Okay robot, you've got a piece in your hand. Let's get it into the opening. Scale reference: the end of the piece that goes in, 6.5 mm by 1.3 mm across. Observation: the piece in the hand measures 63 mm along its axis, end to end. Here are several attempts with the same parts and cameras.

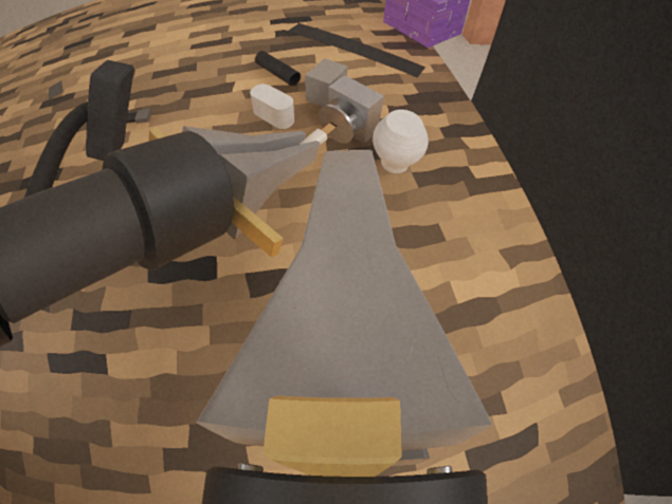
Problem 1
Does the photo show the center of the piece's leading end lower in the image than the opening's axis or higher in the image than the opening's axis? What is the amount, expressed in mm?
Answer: 0.0 mm

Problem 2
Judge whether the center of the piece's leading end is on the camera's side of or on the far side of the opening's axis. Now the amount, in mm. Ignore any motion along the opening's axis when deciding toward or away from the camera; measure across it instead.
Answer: 0.0 mm

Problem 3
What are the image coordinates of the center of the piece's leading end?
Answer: (332, 125)

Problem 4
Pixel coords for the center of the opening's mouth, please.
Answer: (333, 124)

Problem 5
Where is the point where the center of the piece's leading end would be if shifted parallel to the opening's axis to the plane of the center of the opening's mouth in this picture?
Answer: (333, 124)

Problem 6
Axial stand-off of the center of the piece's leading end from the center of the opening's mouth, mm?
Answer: 1.7 mm

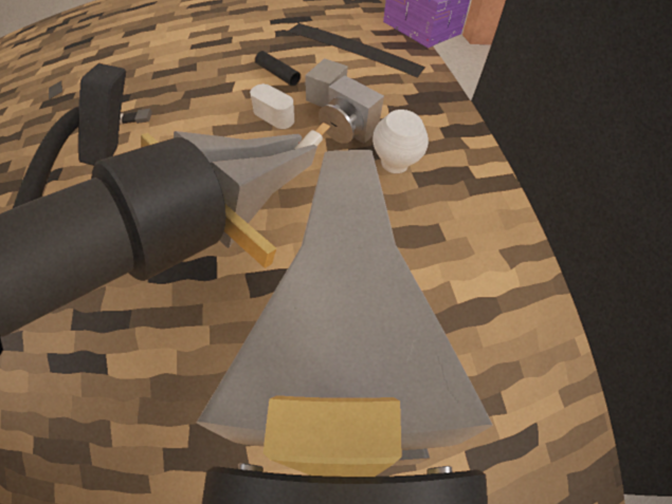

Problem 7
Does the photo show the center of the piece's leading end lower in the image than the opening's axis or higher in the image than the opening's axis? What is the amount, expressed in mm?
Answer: 3.2 mm higher

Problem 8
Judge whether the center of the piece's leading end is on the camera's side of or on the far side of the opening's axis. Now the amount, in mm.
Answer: 5.0 mm to the camera's side

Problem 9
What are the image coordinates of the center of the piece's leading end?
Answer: (326, 125)

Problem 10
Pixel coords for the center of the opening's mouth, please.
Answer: (333, 124)

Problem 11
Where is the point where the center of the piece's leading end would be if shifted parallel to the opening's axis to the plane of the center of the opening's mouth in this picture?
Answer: (334, 119)

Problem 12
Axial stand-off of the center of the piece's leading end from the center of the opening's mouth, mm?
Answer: 8.6 mm
